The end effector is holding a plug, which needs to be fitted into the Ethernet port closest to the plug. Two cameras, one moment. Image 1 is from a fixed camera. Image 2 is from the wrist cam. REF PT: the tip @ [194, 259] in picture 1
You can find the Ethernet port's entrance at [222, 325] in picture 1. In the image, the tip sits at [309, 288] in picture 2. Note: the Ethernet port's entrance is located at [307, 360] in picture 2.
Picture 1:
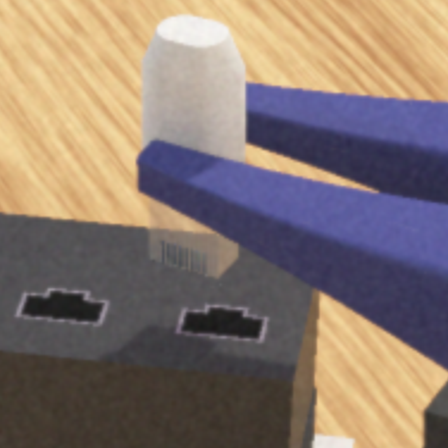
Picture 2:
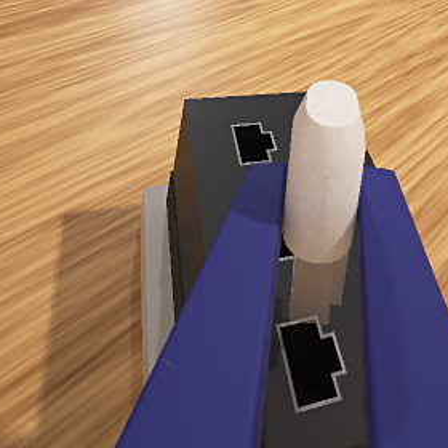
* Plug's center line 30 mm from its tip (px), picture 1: [193, 84]
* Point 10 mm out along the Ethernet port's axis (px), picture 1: [225, 265]
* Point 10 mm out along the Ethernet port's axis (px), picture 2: [318, 319]
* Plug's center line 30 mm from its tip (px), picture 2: [326, 148]
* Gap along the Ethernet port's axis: 11 mm
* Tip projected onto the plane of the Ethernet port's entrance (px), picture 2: [298, 330]
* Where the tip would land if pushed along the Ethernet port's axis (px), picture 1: [190, 323]

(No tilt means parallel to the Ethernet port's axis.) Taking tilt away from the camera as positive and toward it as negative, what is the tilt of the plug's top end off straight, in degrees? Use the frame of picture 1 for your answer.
-5.3°

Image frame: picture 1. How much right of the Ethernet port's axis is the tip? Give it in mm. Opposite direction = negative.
-5

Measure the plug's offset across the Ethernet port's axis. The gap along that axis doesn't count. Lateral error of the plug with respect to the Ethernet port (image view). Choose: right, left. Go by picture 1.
Left

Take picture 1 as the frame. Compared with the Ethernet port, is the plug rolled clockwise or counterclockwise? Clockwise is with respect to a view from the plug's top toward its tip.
Clockwise

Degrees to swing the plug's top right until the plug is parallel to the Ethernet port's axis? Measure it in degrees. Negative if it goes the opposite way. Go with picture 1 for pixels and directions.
2.9

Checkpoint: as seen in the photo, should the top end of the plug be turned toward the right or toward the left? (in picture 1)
right
